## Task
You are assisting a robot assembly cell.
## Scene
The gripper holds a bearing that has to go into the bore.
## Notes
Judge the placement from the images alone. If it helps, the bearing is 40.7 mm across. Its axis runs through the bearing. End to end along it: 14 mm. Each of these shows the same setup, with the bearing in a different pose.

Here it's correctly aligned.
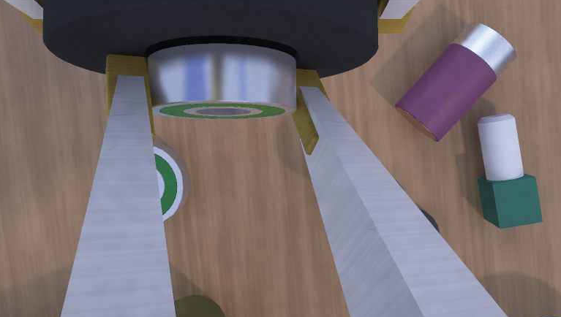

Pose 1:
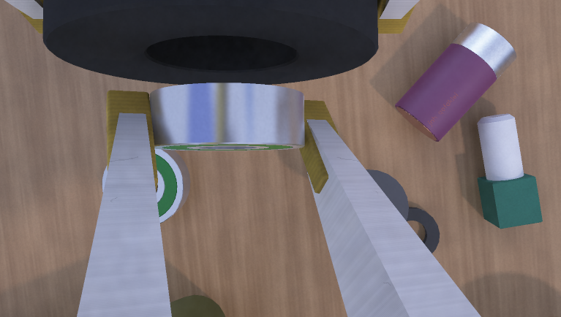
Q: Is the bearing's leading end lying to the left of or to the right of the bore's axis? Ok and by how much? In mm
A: Right, 1.4 mm
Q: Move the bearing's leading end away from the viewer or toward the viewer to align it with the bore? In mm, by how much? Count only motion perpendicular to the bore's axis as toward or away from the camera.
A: Away, 4.7 mm
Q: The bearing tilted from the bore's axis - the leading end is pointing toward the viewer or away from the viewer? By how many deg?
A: 0 degrees
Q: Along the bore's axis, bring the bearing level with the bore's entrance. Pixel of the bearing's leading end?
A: (228, 53)
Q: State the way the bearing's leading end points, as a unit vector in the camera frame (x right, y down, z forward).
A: [-0.01, -1.00, 0.05]

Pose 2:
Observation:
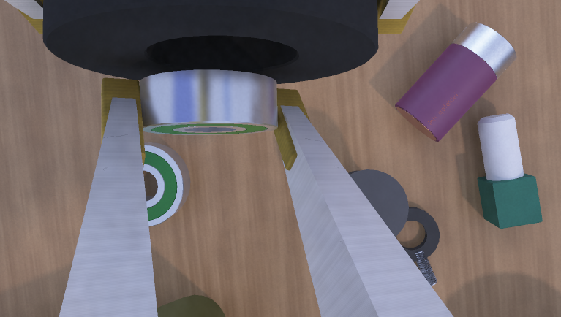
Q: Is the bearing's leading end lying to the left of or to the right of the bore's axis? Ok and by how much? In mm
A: Left, 3.9 mm
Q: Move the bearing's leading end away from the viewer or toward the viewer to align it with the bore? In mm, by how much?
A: Toward, 11.5 mm
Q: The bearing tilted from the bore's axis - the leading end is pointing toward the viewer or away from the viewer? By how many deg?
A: 0 degrees
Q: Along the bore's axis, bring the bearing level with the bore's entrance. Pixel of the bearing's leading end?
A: (209, 65)
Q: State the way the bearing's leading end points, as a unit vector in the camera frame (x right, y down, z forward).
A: [-0.02, -1.00, 0.06]

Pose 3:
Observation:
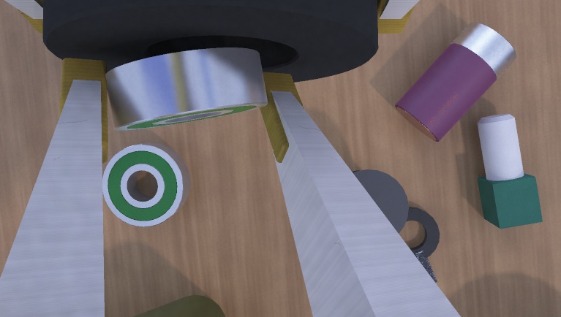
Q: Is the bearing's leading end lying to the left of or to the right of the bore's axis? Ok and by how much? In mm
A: Left, 10.4 mm
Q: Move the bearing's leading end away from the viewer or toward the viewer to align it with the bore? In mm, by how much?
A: Away, 4.0 mm
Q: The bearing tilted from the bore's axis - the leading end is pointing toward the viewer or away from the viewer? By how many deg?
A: Toward, 3 degrees
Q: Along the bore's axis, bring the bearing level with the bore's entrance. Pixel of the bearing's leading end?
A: (184, 52)
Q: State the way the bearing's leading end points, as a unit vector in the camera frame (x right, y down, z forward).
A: [-0.17, -0.98, -0.02]

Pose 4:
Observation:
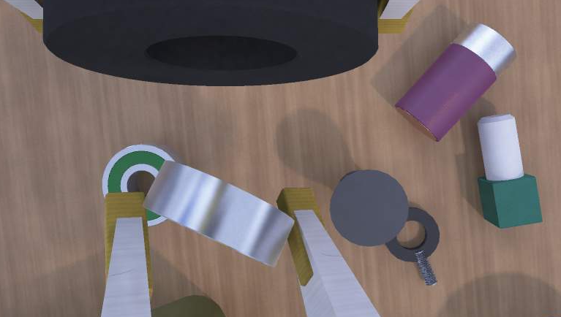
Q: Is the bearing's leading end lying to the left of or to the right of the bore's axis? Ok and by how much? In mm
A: Right, 1.7 mm
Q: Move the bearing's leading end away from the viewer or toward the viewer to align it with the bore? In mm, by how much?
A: Toward, 5.0 mm
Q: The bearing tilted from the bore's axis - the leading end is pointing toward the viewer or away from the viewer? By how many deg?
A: Away, 9 degrees
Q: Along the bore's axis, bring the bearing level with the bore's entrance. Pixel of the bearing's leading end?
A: (228, 61)
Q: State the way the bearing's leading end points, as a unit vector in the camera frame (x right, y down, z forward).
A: [0.41, -0.88, 0.22]

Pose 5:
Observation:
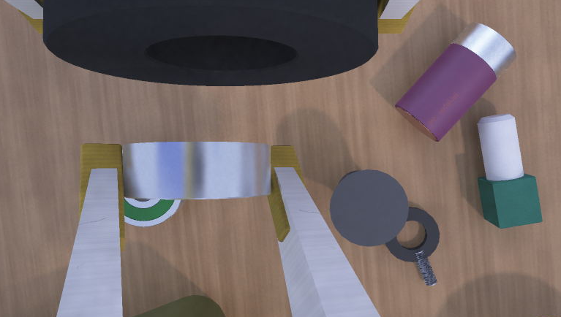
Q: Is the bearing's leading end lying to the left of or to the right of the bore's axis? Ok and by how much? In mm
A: Left, 6.9 mm
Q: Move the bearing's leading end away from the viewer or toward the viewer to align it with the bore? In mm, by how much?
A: Toward, 3.1 mm
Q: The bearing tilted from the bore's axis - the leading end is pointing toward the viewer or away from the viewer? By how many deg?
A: 0 degrees
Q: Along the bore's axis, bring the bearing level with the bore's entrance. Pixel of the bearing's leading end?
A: (198, 59)
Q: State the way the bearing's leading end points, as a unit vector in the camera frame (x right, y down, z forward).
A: [-0.01, -1.00, 0.05]

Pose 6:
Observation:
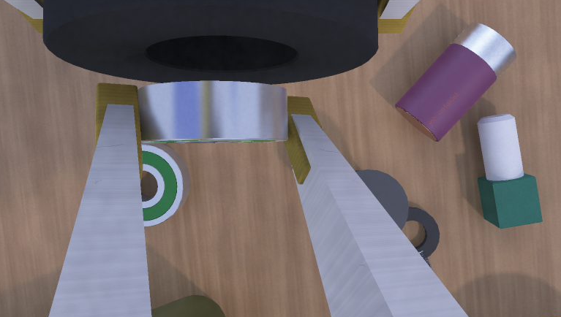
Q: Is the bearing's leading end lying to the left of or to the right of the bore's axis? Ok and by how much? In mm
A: Left, 2.6 mm
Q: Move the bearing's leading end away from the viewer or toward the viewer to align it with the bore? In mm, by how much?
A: Away, 0.2 mm
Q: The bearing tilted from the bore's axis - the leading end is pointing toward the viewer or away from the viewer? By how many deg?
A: Toward, 2 degrees
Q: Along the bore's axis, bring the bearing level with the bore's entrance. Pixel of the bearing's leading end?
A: (213, 56)
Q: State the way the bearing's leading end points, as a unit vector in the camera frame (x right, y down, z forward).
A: [-0.01, -1.00, 0.02]

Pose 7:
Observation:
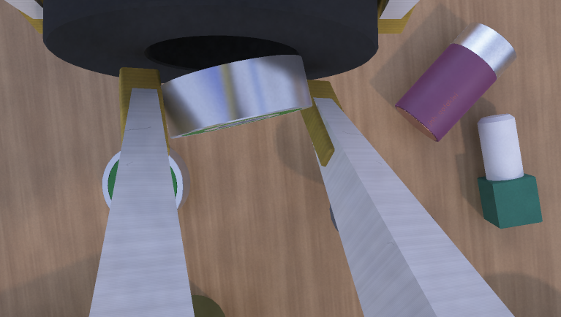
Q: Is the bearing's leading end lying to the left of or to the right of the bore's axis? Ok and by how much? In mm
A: Right, 2.2 mm
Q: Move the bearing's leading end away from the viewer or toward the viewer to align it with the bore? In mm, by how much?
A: Toward, 0.6 mm
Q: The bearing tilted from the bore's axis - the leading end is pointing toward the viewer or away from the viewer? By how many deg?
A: Toward, 3 degrees
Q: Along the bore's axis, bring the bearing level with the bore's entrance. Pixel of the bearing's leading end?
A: (231, 57)
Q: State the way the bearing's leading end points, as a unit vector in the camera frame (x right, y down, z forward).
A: [-0.22, -0.97, -0.02]
